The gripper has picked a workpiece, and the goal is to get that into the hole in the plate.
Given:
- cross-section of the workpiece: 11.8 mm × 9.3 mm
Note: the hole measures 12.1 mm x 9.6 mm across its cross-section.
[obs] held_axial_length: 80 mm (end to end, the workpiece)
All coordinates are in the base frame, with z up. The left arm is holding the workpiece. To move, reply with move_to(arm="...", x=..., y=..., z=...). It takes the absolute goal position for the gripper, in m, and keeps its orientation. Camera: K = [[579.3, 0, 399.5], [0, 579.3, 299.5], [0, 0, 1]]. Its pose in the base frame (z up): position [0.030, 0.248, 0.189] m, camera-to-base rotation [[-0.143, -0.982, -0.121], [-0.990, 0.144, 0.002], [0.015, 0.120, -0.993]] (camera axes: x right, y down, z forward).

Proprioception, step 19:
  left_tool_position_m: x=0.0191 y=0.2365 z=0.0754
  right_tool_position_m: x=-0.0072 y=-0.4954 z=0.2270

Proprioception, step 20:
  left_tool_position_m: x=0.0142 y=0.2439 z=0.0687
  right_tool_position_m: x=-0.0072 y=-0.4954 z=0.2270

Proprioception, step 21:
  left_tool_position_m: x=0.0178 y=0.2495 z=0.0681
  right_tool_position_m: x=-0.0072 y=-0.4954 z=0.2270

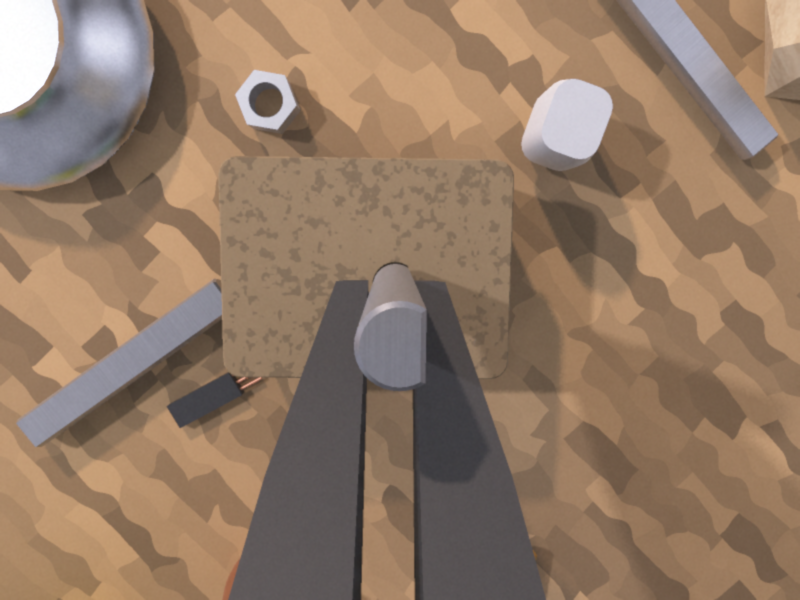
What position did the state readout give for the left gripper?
x=0.0178 y=0.2495 z=0.0681
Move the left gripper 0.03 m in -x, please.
move_to(arm="left", x=-0.0122, y=0.2495, z=0.0681)
